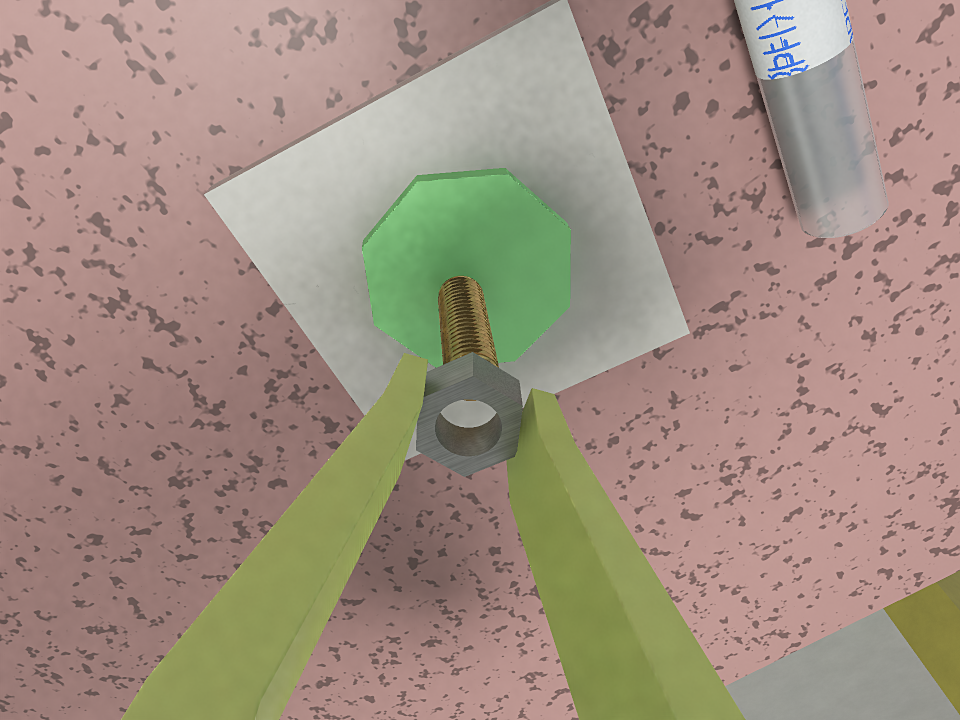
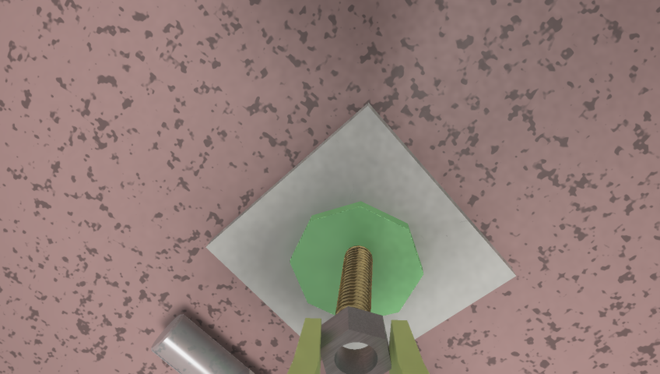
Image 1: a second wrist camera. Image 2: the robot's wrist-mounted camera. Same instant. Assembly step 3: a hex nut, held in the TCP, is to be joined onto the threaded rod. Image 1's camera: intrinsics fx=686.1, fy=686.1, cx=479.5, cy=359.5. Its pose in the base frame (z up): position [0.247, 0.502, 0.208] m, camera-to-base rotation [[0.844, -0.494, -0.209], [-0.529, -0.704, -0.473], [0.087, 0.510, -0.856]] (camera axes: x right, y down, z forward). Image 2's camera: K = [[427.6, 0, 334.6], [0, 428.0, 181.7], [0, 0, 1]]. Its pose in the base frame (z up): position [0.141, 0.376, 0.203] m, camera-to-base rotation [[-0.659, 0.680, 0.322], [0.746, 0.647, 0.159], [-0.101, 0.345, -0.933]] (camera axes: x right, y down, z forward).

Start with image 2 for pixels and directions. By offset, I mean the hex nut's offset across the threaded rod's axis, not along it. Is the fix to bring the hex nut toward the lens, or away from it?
Away from the lens, 1.0 mm.
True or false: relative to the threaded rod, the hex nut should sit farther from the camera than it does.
True
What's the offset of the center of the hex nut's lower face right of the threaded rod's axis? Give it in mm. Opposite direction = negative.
1.1
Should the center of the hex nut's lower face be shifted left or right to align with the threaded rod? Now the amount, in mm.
1.1 mm left
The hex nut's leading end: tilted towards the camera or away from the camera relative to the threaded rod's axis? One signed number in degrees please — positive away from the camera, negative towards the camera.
-2
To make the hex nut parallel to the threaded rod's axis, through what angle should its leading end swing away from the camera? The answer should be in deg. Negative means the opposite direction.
2
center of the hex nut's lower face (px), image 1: (468, 401)
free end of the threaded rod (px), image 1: (472, 379)
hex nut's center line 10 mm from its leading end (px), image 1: (468, 427)
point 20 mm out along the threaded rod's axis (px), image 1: (481, 437)
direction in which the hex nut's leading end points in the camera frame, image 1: [-0.01, -0.45, 0.89]
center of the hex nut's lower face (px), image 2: (354, 333)
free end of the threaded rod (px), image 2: (352, 320)
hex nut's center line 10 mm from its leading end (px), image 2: (356, 358)
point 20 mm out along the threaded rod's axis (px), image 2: (348, 366)
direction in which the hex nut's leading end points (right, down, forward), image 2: [0.01, -0.39, 0.92]
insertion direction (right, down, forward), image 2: [0.10, -0.34, 0.93]
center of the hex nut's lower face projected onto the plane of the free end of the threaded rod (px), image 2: (356, 318)
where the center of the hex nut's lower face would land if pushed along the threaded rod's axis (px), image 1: (466, 381)
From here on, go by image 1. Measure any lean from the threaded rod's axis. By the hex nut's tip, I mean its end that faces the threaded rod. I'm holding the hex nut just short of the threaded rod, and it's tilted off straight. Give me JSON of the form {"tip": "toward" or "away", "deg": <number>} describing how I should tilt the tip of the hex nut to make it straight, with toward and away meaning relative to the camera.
{"tip": "toward", "deg": 5}
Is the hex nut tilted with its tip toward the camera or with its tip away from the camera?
It's tilted 5° with its tip away from the camera.
